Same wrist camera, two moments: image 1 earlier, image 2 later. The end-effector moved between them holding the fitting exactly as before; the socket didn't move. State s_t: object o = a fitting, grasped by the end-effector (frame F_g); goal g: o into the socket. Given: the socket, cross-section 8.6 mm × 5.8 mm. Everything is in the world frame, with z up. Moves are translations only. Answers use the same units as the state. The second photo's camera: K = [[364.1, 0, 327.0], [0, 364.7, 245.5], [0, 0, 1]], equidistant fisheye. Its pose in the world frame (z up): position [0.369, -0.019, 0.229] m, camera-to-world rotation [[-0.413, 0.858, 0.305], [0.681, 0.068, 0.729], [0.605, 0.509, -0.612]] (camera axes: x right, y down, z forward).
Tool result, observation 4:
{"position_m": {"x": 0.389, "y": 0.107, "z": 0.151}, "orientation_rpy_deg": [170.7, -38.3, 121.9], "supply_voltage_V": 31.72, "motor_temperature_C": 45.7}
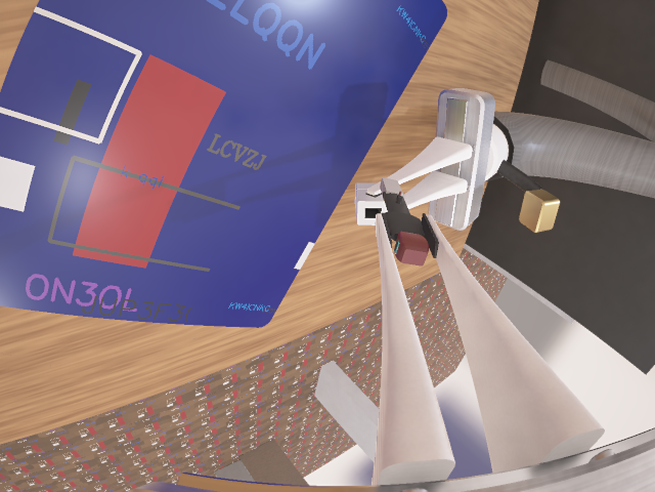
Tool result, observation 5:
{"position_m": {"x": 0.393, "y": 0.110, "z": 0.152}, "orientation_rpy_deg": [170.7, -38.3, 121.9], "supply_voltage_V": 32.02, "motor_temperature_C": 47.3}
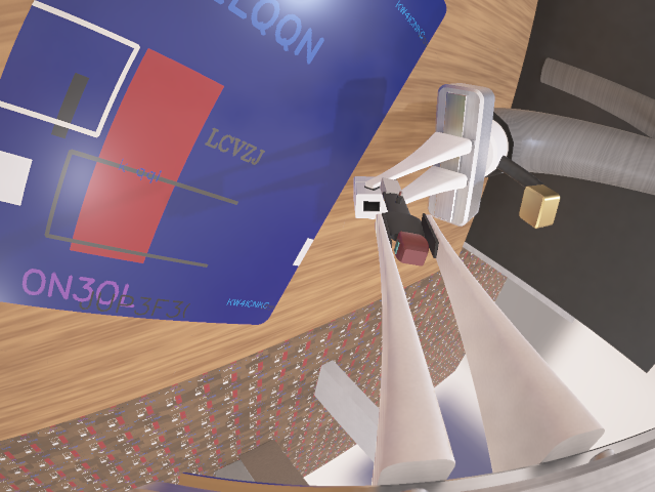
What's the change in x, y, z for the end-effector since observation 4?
{"x": 0.004, "y": 0.003, "z": 0.001}
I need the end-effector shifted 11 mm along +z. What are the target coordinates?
{"x": 0.393, "y": 0.110, "z": 0.163}
